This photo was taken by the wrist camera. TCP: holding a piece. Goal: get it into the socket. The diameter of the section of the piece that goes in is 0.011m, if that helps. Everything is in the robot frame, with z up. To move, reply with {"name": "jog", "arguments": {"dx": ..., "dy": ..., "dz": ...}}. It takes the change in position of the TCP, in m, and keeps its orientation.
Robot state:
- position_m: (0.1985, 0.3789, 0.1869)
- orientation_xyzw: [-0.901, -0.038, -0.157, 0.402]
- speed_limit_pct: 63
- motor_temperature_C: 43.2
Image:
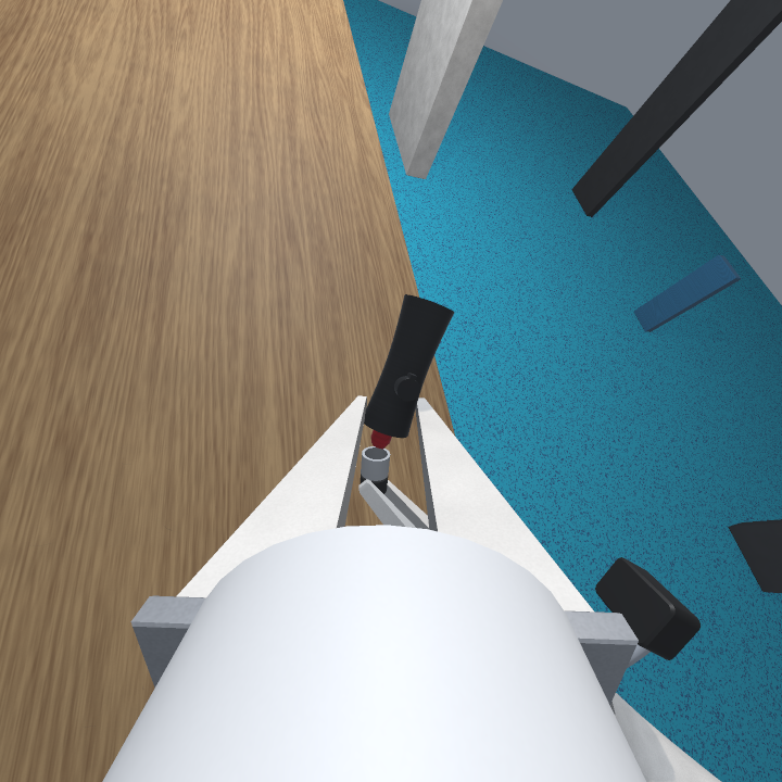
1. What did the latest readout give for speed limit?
63%

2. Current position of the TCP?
(0.1985, 0.3789, 0.1869)
